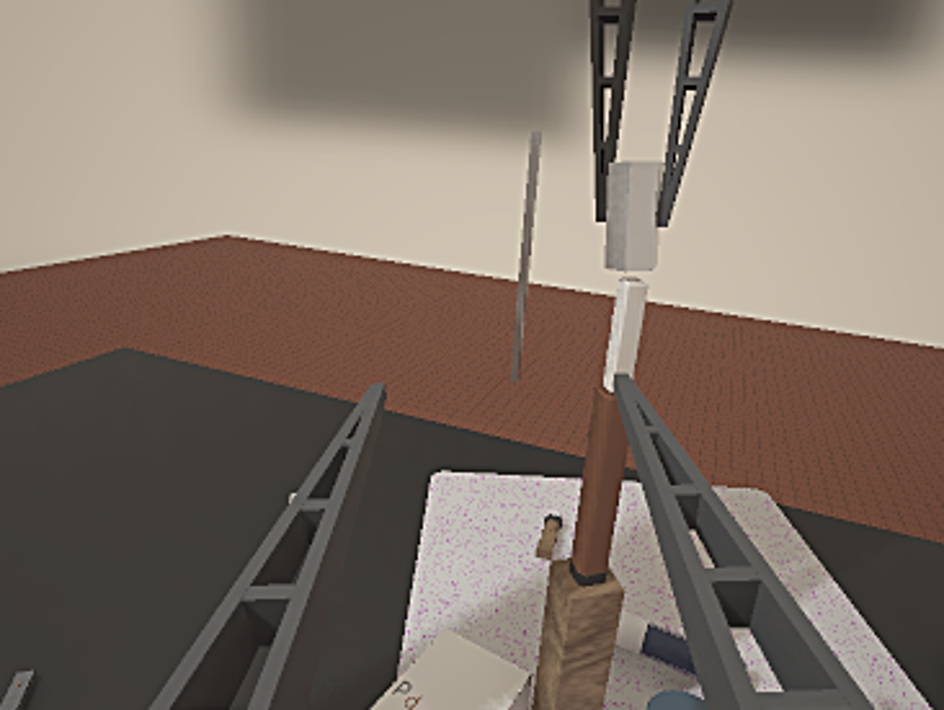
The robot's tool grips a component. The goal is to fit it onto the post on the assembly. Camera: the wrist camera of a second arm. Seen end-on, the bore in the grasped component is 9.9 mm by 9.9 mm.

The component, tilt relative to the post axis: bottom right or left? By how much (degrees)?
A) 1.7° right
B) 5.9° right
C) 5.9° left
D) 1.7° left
B
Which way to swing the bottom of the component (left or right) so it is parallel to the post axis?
Left
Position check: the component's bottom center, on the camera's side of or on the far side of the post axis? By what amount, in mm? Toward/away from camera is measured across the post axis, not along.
Hard to tell from this view: somewhere between 13.0 mm to the camera's side and 9.0 mm to the far side. I'd look again from closer, or from another side.
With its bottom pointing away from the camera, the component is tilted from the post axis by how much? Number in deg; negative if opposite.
-2.3
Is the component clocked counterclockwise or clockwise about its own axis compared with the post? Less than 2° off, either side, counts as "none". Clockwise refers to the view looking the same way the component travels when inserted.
Clockwise
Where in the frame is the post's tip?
(633, 280)
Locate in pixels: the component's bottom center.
(630, 268)
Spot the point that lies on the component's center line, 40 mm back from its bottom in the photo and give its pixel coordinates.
(636, 166)
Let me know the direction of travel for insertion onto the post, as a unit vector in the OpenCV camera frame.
[-0.08, 0.93, 0.37]
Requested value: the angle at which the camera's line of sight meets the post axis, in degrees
78.2°
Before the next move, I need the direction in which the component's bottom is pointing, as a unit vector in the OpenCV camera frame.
[0.01, 0.95, 0.31]
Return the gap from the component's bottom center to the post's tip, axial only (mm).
4.2 mm
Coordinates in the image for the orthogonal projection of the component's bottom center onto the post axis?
(635, 270)
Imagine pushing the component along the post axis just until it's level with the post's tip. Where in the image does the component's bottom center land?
(629, 277)
